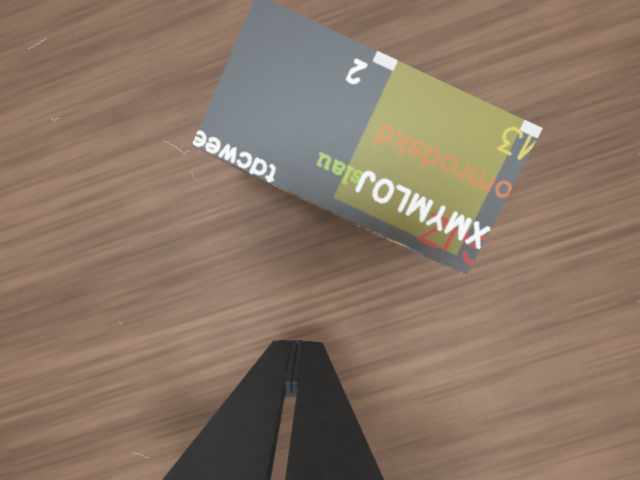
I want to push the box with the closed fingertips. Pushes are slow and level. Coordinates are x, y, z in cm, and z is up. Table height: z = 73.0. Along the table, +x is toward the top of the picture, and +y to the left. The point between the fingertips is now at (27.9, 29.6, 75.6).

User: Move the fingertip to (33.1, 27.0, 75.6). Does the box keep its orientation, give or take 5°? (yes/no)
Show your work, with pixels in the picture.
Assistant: The push goes from (298, 346) to (378, 192).
In the picture, it goes mostly up.
The center of mass is at (356, 154).
The push's line passes right of the center of mass.
Pushing up, right of the center of mass, turns it counterclockwise.
Answer: no

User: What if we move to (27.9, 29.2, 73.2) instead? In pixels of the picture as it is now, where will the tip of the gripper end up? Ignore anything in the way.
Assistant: (313, 323)

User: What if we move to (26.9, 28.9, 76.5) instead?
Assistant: (319, 390)

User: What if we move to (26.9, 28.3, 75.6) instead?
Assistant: (335, 376)
